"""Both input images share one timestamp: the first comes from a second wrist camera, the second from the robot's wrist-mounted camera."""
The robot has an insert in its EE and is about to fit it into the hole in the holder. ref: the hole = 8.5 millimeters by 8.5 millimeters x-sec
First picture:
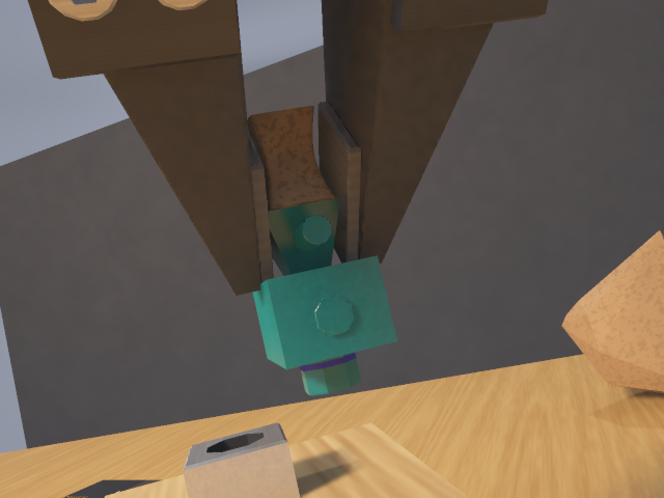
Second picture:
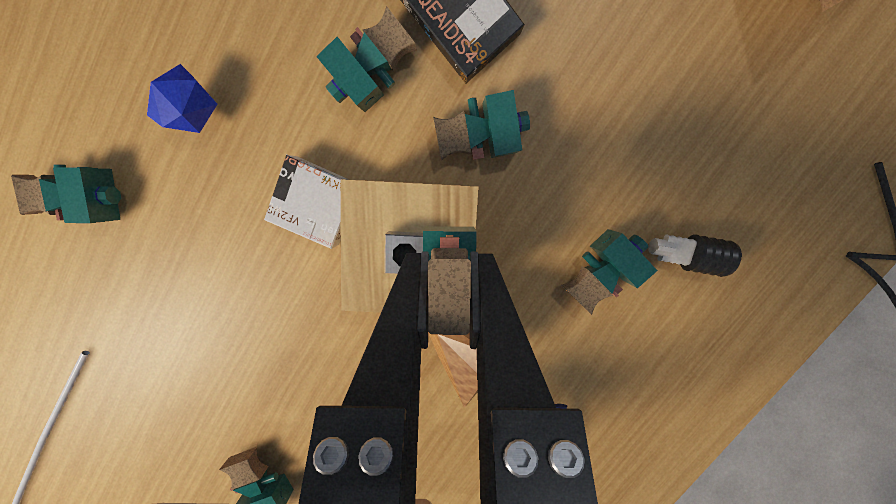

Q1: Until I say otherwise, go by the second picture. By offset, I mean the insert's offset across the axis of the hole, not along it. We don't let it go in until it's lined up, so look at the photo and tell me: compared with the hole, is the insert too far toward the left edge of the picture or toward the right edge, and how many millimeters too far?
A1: Toward the right edge, 16.0 mm
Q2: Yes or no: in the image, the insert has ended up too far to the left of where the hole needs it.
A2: No
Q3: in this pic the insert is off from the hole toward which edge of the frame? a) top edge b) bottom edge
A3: b
